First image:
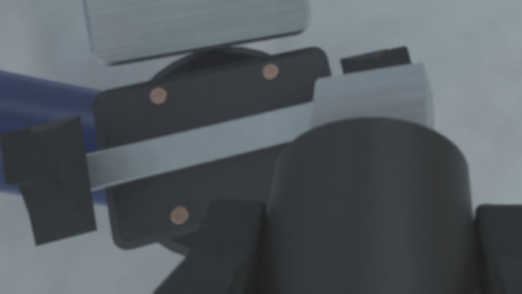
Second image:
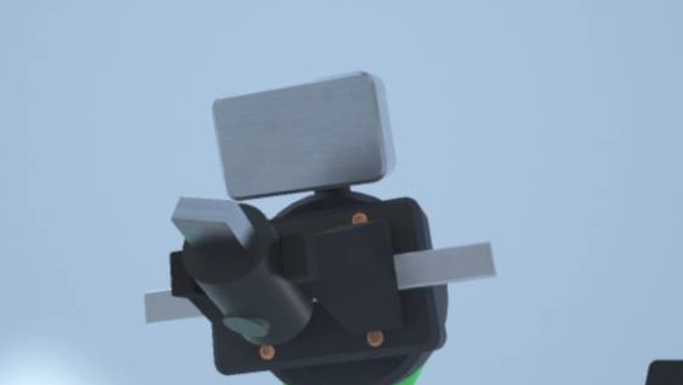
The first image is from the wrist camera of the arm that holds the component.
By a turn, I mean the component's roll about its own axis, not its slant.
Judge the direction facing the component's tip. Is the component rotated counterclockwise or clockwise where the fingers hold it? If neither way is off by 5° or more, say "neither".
clockwise

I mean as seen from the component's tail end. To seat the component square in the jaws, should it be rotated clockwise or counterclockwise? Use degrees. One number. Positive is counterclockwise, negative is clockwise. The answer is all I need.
-15

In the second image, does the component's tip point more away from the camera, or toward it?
toward

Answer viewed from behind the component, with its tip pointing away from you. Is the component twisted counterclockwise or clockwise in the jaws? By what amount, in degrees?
counterclockwise, 15°

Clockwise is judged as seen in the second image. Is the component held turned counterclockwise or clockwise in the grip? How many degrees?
clockwise, 15°
